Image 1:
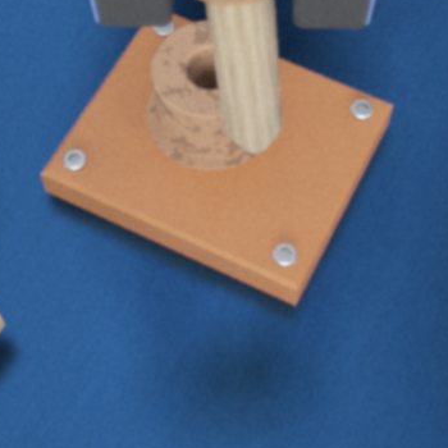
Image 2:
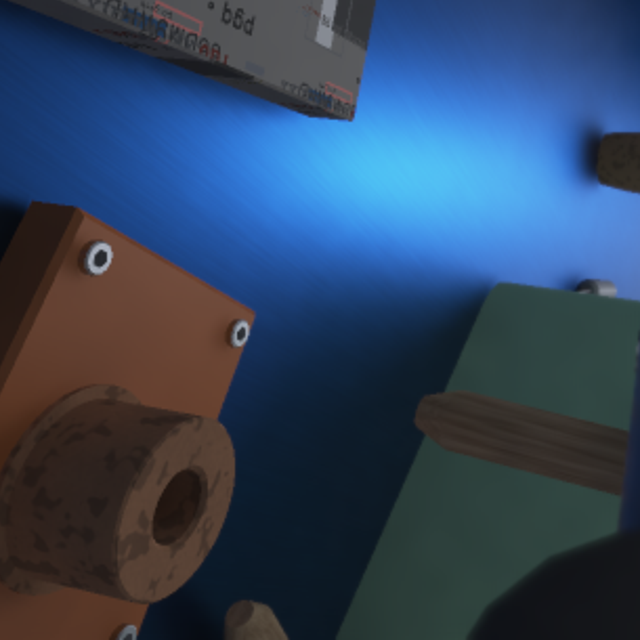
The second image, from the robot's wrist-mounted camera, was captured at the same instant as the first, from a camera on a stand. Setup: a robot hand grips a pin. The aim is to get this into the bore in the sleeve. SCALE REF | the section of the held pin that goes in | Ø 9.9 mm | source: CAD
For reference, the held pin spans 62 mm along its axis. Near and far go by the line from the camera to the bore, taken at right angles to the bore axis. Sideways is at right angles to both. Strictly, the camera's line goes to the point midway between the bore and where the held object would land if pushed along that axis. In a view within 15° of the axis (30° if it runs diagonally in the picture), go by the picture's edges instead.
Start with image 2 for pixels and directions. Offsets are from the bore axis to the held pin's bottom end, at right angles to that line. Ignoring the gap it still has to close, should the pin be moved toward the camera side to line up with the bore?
Yes

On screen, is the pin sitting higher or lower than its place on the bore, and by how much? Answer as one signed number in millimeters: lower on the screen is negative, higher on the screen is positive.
+20.0 mm

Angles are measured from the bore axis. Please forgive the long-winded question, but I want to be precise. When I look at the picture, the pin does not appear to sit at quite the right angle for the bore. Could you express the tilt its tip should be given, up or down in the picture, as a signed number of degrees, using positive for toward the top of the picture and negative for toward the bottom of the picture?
-4°

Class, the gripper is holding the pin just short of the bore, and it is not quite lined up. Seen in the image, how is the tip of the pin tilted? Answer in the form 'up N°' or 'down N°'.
up 4°

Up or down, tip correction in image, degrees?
Down 4°
